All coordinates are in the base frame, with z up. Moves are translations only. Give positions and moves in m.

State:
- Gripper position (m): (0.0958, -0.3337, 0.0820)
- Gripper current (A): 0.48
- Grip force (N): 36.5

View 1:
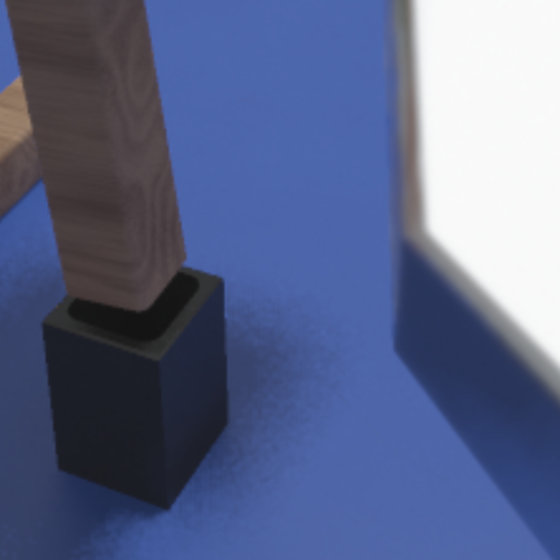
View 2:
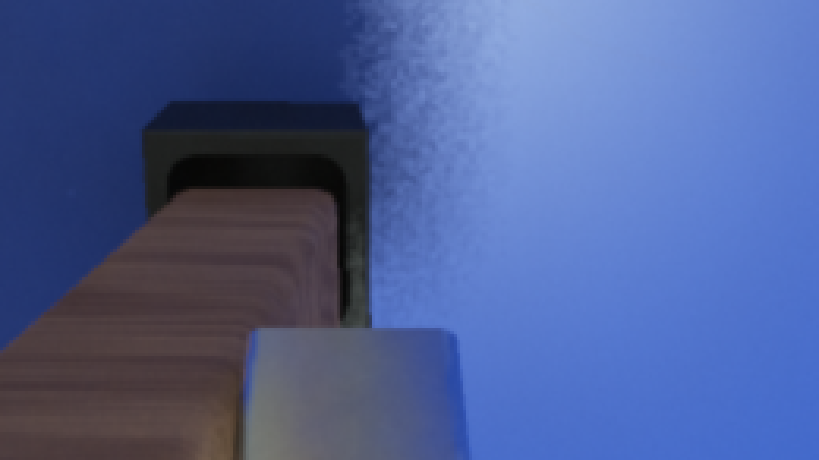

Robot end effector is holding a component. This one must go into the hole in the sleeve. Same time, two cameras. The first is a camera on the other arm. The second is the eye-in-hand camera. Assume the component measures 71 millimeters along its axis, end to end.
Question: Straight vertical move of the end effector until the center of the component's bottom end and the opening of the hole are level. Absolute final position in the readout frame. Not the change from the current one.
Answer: (0.0958, -0.3337, 0.0777)

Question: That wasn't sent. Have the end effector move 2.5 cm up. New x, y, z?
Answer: (0.0958, -0.3337, 0.1070)

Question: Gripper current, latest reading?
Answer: 0.48 A
